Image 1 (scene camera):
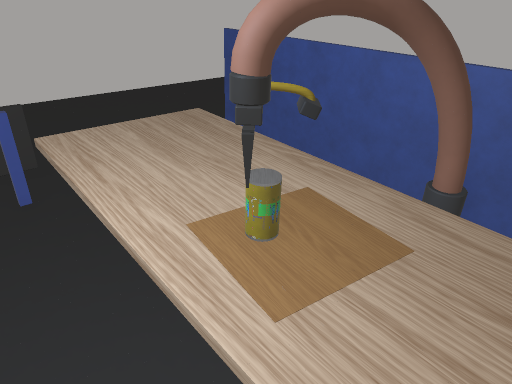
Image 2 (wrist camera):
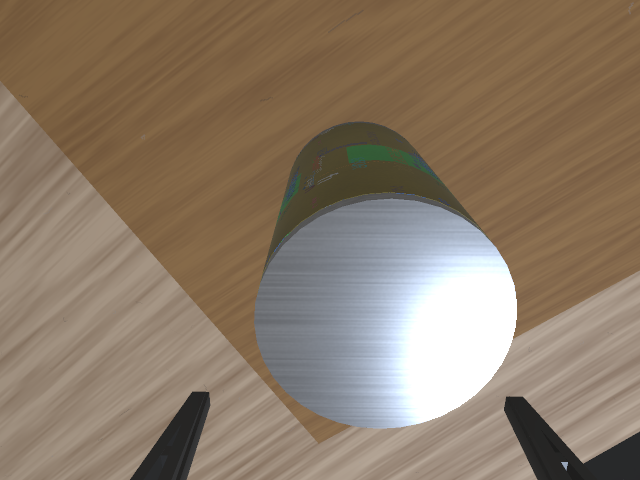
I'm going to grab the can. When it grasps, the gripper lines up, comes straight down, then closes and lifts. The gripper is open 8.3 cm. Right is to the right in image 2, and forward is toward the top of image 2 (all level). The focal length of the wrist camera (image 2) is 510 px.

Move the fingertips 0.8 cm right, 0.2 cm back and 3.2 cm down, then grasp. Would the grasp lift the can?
No

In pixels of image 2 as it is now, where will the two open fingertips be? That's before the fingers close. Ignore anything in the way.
(252, 342) and (495, 346)

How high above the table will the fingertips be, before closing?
8.5 cm
